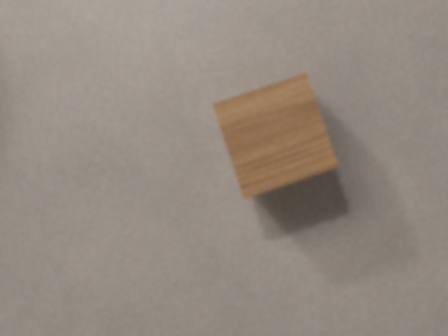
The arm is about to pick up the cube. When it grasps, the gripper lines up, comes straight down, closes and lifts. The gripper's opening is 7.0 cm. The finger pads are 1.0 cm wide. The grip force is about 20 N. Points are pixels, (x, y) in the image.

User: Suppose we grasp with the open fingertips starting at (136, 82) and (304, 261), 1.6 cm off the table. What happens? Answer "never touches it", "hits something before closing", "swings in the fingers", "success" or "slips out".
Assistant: slips out
